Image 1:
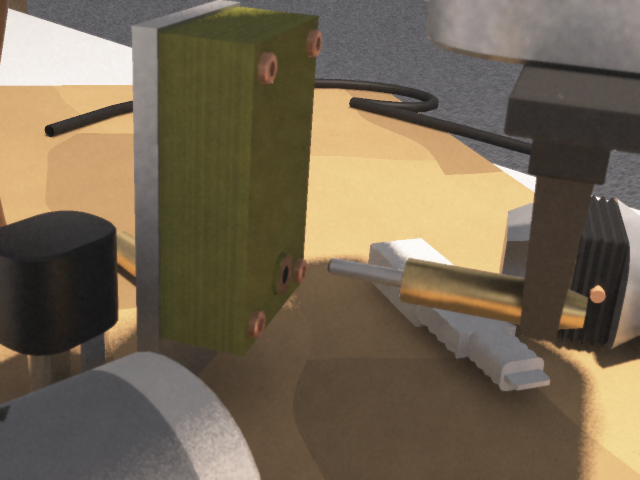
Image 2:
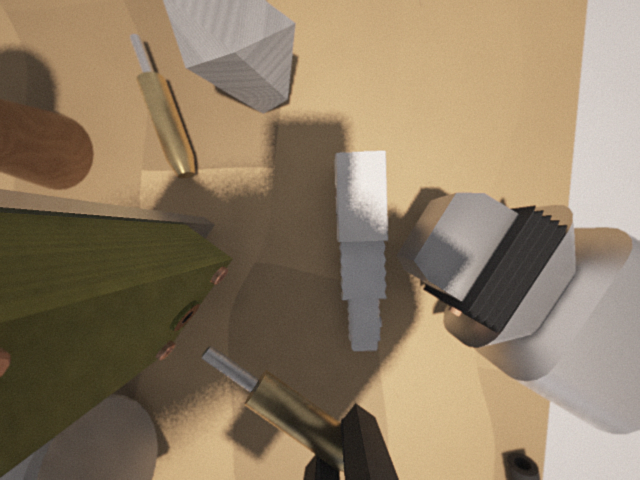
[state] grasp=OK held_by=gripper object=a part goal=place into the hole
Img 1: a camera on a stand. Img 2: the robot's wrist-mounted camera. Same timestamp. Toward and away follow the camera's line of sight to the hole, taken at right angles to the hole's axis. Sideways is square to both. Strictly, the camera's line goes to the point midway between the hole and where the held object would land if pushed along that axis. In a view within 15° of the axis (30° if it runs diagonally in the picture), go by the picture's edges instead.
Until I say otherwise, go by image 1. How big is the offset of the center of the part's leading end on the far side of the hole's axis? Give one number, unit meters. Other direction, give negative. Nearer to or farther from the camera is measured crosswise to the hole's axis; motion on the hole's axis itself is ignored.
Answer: -0.0040

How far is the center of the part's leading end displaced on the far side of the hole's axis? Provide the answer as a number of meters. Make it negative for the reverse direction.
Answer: -0.0040

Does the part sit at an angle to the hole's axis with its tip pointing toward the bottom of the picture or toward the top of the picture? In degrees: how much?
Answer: 0°

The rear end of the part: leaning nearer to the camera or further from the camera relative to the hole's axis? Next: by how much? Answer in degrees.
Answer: 0°
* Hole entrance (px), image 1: [285, 274]
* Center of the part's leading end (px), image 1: [329, 265]
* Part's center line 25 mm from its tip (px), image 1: [435, 285]
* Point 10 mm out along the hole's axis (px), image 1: [325, 282]
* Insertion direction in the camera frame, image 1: [-0.95, -0.17, 0.25]
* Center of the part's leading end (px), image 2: [205, 350]
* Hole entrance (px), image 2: [187, 317]
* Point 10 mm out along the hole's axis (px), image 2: [213, 335]
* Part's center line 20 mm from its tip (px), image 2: [261, 390]
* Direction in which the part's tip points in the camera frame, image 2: [-0.81, -0.59, -0.03]
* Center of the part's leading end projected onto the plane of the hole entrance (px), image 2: [173, 328]
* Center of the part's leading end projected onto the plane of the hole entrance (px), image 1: [283, 257]
